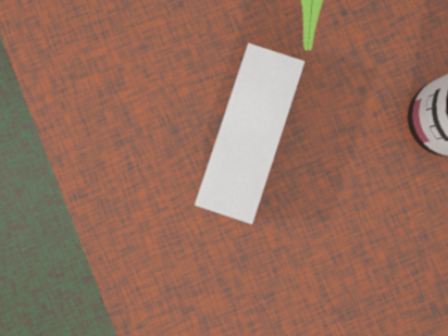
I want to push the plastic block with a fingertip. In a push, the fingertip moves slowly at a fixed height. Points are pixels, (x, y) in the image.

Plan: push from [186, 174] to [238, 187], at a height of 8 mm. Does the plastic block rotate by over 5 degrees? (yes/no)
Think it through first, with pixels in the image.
In the image, it goes mostly right.
The center of mass is at [250, 134].
The push's line passes below the center of mass.
Pushing right, below the center of mass, turns it counterclockwise.
Answer: yes
